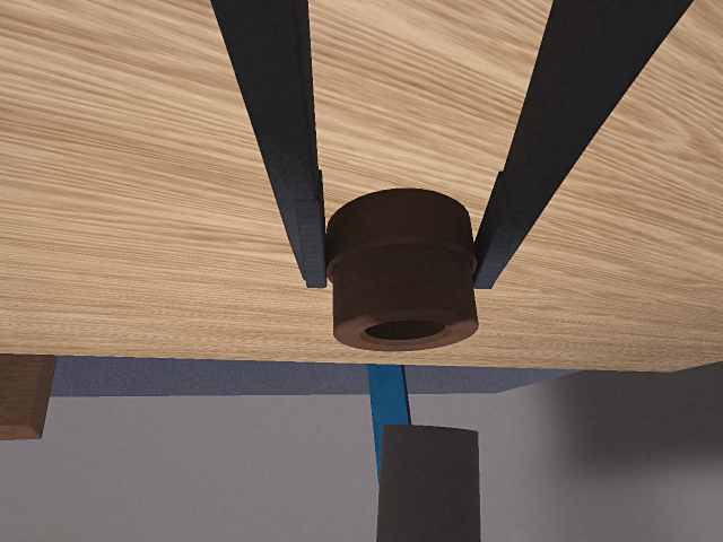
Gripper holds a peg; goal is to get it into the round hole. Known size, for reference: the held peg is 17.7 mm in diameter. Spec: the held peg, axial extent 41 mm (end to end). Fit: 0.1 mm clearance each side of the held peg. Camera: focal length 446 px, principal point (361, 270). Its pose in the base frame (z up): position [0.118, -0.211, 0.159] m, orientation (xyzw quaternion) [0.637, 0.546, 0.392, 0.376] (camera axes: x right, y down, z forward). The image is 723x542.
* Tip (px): (429, 428)
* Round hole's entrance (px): (405, 334)
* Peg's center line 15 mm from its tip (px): (428, 519)
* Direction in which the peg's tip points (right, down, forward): [0.07, -0.92, 0.38]
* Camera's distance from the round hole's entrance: 10.0 cm
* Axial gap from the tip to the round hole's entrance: 20.5 mm
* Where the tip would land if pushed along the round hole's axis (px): (420, 323)
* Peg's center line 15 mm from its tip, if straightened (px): (437, 520)
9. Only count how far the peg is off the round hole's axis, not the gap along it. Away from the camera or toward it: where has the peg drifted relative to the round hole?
Toward it
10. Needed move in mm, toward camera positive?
-7.2 mm
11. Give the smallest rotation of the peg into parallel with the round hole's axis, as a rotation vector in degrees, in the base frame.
[-6, -1, 0]
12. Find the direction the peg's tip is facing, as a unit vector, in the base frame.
[-0.02, 0.16, -0.99]
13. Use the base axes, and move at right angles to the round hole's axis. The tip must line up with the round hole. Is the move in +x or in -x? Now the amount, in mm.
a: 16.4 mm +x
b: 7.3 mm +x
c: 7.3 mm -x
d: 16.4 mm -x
b
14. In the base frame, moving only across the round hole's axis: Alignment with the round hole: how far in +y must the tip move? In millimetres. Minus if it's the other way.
-3.2
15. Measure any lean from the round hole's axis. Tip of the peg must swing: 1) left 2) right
1
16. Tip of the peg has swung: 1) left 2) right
2
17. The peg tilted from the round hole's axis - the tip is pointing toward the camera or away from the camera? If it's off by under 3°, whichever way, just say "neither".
neither
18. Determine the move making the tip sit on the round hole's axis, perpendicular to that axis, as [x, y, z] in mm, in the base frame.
[7.3, -3.2, -0.2]
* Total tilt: 6.2°
